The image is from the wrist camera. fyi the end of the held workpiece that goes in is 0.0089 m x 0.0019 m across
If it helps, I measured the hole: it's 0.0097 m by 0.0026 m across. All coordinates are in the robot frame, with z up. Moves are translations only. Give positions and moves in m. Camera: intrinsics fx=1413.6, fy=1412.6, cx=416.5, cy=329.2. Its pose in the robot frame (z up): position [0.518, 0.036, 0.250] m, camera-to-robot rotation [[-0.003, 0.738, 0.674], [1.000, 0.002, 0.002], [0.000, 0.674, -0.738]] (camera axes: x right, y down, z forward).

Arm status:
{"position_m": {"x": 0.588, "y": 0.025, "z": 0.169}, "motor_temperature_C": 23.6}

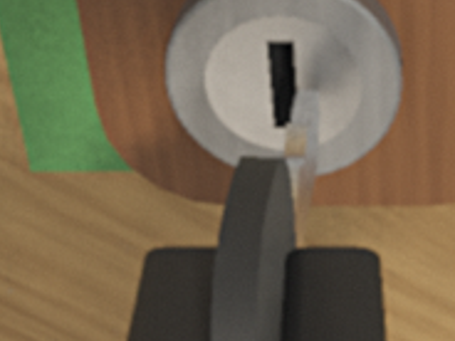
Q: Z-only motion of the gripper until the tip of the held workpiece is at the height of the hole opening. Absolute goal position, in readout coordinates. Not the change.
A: {"x": 0.588, "y": 0.025, "z": 0.168}
